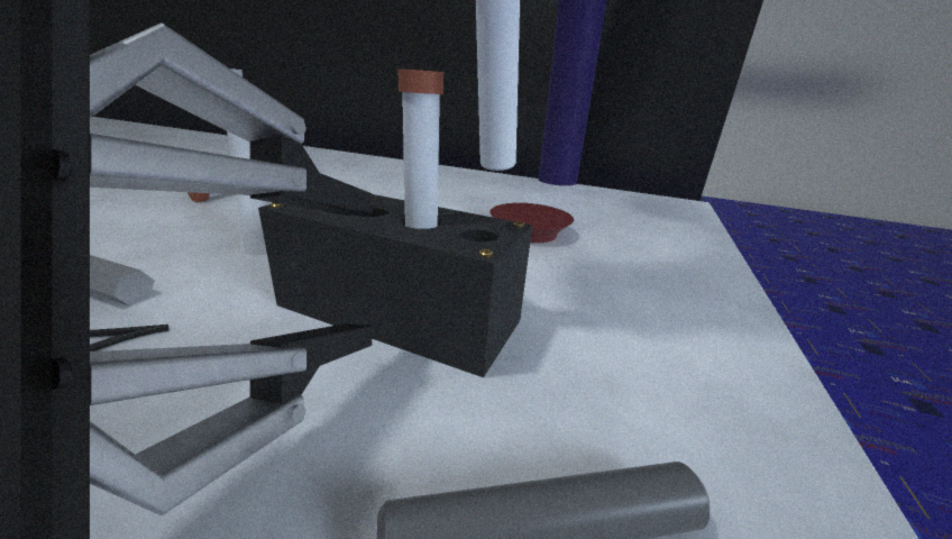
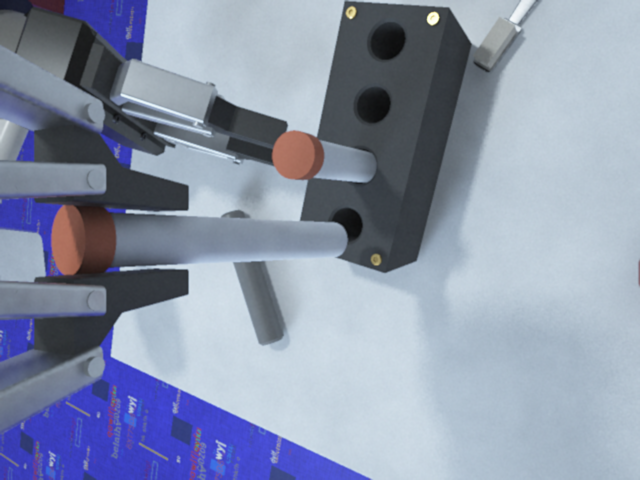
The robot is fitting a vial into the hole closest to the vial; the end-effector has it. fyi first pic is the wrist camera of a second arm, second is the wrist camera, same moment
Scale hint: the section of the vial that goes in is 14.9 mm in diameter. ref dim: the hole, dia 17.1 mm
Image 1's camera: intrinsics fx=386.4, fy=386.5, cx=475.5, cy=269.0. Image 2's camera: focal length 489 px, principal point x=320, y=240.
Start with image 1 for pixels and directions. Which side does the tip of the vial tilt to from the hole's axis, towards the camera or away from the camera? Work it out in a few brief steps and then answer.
If it were straight, the vial would be seen about 80° from end-on
It's seen about 70° from end-on
Its rear end leans 80 - 70 = 10° towards the camera, so its tip points away from the camera
Final answer: Away
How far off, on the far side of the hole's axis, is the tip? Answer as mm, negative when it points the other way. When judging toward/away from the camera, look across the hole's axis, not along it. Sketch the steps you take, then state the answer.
Image 1: tip at x=498, y=164, hole at x=478, y=233
Image 2: tip at x=334, y=240, hole at x=345, y=225
Let g be the gap along the axis, d the offset away from image 1's camera, and s the offset to the right in image 1
s ≈ 6.1 mm
In image 1 it looks 29.6 mm out along the axis: 0.94 g + 0.35 d - 0.01 s = 29.6
In image 2 it looks 5.5 mm out along the axis: 0.41 g - 0.91 d - 0.02 s = 5.5
Solving: g = 29.0 mm, d = 6.9 mm
Final answer: 6.9
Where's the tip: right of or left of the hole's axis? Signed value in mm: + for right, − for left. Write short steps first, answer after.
Tip at x=498, y=164, hole at x=478, y=233
Gap along the axis ≈ 29.1 mm
Pushed straight in, it lands at x=492, y=229
Its miss has a component of 13.7 px right
Scale that way ≈ 2.23 px/mm
Offset = 13.7 / 2.23 = 6.1 mm
Final answer: 6.1
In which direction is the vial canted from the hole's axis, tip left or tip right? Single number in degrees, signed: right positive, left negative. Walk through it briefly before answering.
Tip at x=498, y=164
50 mm back along its center line: x=497, y=25
If it were straight, that would be at x=509, y=26
The difference has a component of 11.9 px left
At about 2.79 px/mm, that's 11.9 / 2.79 = 4.3 mm
Its rear end leans asin(4.3 / 50) = 5° that way, so its tip points right
Final answer: 5
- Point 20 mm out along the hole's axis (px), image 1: x=481, y=188
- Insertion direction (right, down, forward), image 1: [-0.06, 0.90, 0.43]
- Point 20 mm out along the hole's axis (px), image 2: x=327, y=226
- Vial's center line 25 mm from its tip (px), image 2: x=296, y=240
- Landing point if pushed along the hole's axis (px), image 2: x=360, y=235
